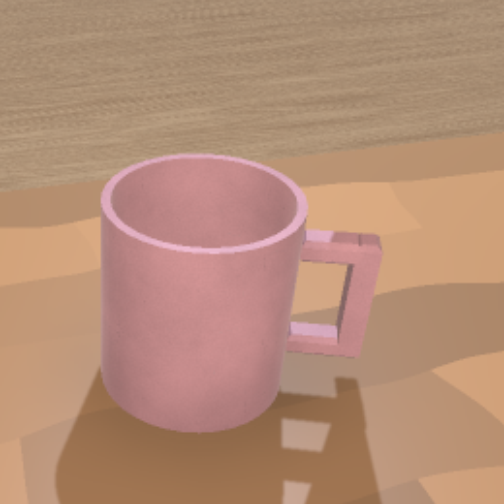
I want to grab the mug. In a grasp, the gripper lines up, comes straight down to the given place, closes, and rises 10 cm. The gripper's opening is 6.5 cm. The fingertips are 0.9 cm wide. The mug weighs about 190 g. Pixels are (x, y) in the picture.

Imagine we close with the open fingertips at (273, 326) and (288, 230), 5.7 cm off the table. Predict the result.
It's held firmly, and lifts cleanly.
